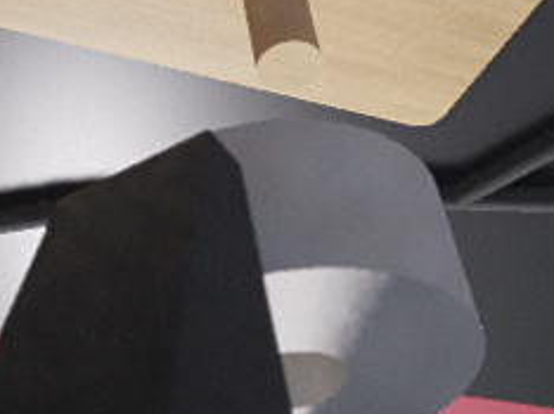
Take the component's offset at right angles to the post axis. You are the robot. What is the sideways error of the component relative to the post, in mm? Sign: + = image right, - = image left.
-5.4 mm
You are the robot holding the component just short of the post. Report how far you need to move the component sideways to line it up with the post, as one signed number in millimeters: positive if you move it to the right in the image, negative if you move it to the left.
+5.4 mm
